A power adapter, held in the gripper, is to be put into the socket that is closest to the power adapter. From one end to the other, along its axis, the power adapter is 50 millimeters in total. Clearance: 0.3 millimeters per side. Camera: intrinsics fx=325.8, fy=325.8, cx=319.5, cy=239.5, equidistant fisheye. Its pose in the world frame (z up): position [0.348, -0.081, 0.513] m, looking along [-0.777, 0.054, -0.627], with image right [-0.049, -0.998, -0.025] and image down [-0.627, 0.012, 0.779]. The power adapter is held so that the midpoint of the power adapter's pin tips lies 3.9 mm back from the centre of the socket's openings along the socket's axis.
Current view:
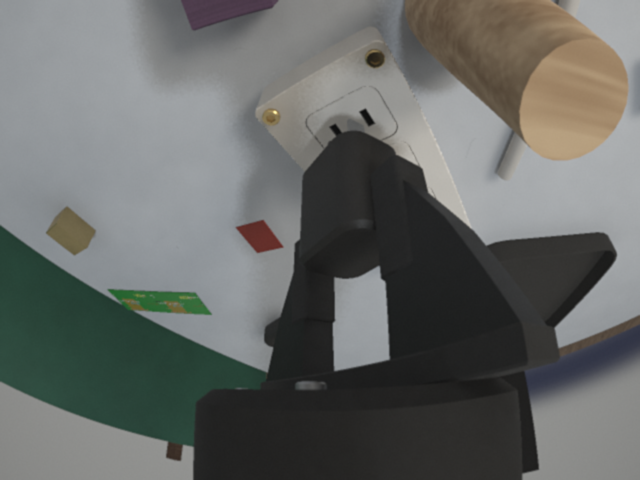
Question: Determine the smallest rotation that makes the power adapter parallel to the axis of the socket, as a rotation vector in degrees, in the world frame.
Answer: [-1, 9, 0]

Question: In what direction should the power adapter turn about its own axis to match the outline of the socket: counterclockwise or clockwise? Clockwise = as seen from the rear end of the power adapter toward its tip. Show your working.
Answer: Across its tip, its midline runs from (337, 130) to (352, 136)
Matched to the socket, that would run from (340, 128) to (349, 138)
So it's rolled about 26° counterclockwise
So: clockwise

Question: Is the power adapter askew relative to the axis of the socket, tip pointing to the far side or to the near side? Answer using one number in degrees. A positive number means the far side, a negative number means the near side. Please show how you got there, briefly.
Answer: If it were straight, the power adapter would be seen about 33° from end-on
It's seen about 42° from end-on
Its rear end leans 42 - 33 = 9° to the far side, so its tip points to the near side
So: -9

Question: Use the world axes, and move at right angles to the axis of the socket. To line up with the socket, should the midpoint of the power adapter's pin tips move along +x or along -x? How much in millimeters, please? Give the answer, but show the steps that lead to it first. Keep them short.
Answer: Move right ≈ 2.8 mm, along [0.08, -1.00, 0.00]
Move to the far side ≈ -1.1 mm, along [-1.00, -0.08, 0.00]
x: 2.8 × 0.08 + -1.1 × -1.0 = 1.3 mm
So: +x, 1.3 mm

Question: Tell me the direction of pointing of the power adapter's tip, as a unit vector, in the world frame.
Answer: [0.16, 0.02, -0.99]

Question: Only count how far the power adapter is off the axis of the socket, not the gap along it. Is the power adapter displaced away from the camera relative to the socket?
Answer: Yes

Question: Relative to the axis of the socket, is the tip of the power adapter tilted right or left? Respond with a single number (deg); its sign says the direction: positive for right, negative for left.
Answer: 0
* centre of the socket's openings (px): (352, 125)
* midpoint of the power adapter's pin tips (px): (345, 133)
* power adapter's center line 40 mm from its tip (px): (351, 226)
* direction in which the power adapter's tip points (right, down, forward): [0.00, -0.87, 0.49]
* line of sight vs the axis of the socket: 31°
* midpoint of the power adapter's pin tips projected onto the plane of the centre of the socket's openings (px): (344, 128)
